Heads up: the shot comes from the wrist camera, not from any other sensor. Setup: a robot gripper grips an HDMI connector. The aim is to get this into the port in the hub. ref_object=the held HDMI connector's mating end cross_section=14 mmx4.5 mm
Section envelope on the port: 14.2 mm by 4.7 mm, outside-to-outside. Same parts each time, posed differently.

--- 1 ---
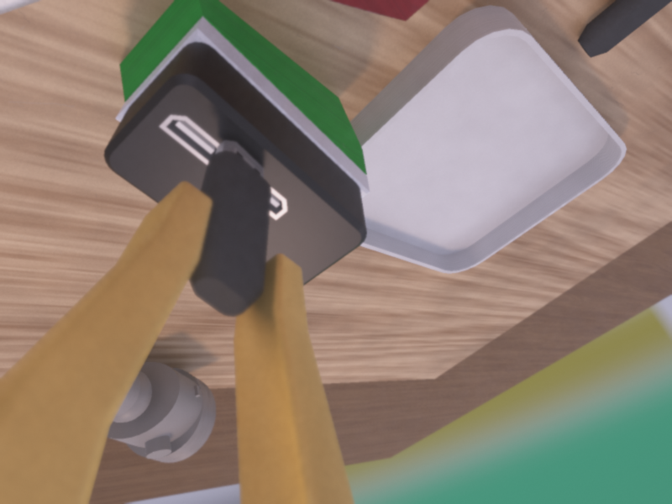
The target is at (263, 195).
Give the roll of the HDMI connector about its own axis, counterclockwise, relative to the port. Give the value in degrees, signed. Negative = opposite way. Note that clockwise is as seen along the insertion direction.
-4
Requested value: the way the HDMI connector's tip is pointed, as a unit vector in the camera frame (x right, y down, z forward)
[-0.05, -0.65, 0.76]

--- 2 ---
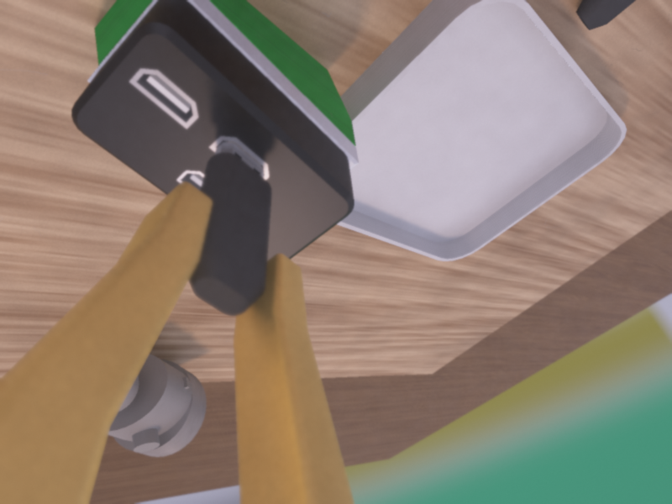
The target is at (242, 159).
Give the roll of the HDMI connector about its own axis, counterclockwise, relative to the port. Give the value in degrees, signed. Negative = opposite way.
0
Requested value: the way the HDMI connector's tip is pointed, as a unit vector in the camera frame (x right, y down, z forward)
[-0.05, -0.64, 0.77]

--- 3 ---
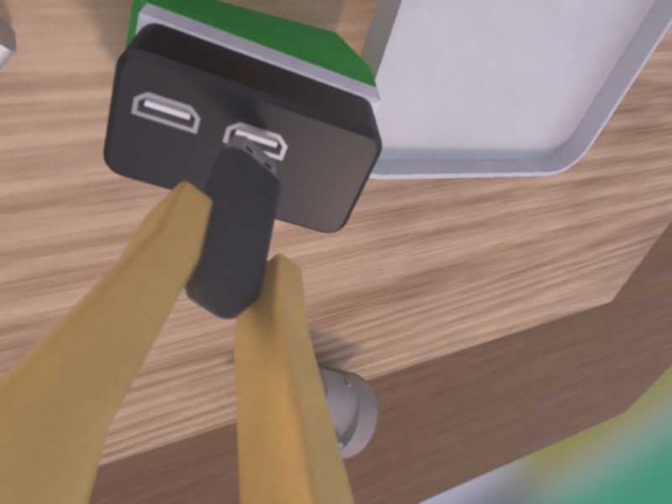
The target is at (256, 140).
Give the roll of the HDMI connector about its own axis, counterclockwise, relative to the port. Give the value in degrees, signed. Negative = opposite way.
-26
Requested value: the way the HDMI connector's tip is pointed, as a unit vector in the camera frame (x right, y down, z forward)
[0.04, -0.69, 0.72]
